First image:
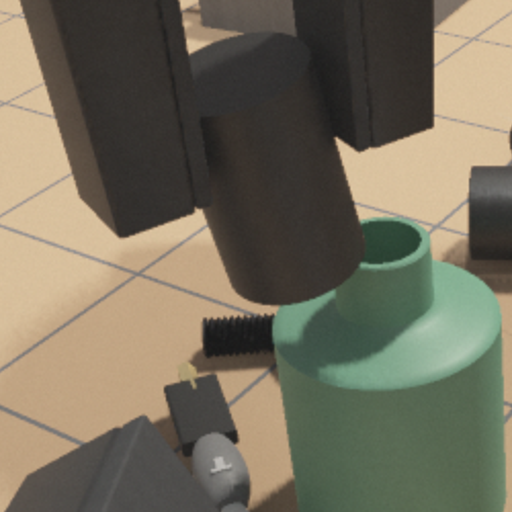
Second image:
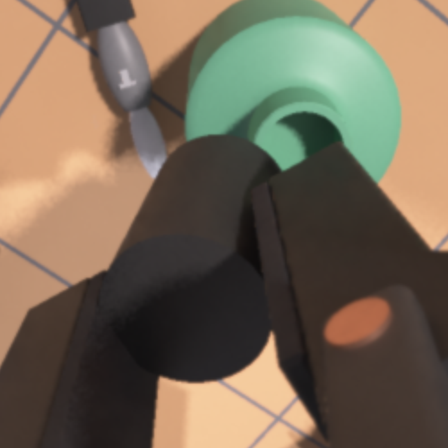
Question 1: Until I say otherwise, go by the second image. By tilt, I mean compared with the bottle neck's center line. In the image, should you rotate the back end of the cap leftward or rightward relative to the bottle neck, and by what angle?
Rightward, 9.7°
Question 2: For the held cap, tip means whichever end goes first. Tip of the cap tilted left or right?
Right
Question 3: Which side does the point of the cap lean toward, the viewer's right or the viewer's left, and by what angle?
The viewer's right, 9.7°
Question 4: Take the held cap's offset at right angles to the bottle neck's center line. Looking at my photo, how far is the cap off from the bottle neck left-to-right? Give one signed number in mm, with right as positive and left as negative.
-13 mm
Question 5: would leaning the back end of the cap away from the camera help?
no
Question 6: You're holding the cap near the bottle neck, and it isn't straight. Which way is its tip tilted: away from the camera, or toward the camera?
toward
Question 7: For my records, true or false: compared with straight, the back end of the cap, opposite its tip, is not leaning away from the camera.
False
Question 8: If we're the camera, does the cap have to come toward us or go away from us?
toward us
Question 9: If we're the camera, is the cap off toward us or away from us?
away from us
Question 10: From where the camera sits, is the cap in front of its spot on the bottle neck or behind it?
behind
